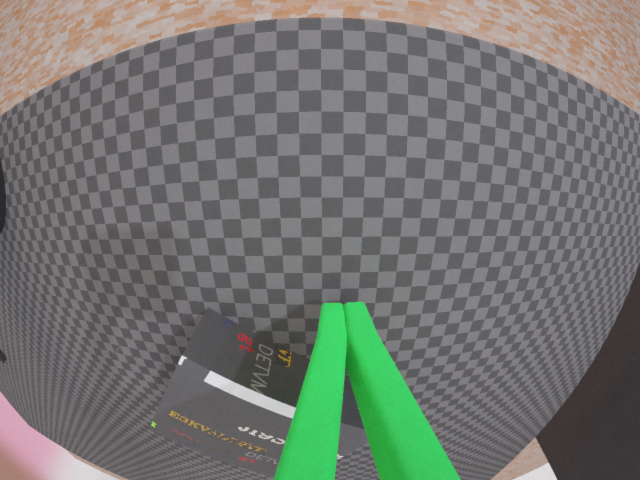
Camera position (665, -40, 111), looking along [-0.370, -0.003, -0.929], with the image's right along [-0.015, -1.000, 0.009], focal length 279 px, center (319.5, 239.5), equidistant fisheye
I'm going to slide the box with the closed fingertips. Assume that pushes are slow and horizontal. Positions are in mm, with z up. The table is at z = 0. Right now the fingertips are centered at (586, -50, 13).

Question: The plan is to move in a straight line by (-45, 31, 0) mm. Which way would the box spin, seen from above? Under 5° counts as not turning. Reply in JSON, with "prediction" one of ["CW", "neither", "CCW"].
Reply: {"prediction": "neither"}

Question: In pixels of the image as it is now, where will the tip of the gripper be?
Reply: (283, 385)
